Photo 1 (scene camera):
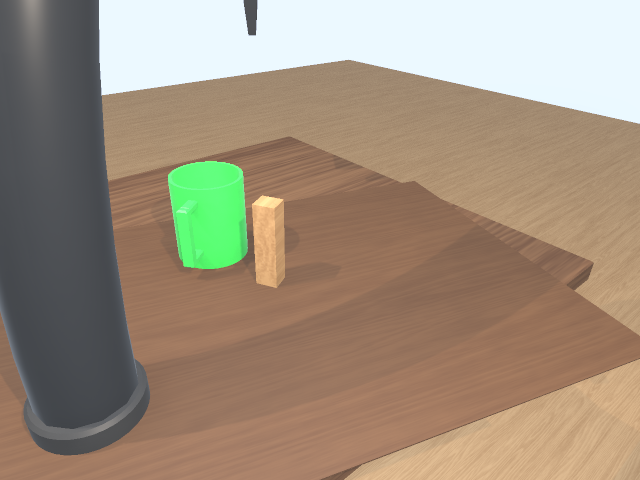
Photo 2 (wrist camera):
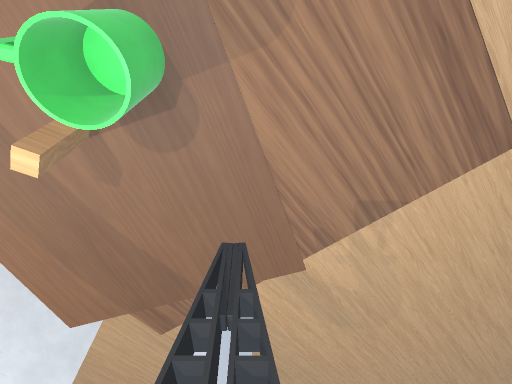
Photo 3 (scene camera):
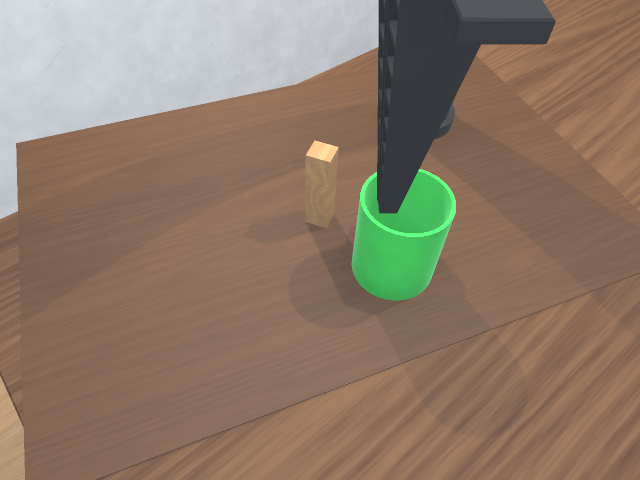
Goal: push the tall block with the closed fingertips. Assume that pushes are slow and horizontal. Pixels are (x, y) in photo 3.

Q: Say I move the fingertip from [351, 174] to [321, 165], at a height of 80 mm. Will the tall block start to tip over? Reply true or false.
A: true
